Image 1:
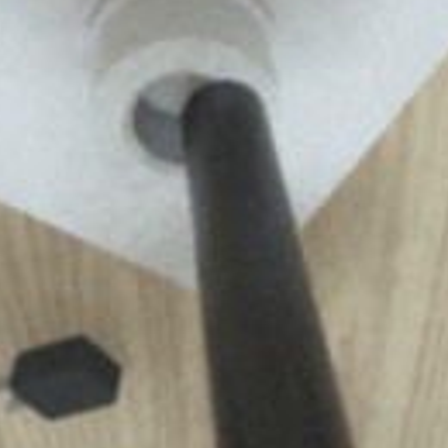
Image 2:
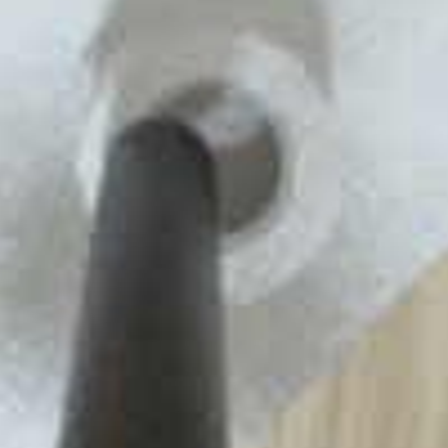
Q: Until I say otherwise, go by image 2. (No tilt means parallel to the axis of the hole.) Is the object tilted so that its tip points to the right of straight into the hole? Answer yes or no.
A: yes
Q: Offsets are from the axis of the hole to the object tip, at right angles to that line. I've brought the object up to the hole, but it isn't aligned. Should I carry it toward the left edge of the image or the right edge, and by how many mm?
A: The right edge, 7 mm
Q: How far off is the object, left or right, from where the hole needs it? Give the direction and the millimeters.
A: 7 mm left
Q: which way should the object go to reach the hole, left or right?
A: right
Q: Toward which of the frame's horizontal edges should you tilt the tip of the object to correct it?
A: Toward the bottom edge
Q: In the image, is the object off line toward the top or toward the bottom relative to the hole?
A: Toward the bottom
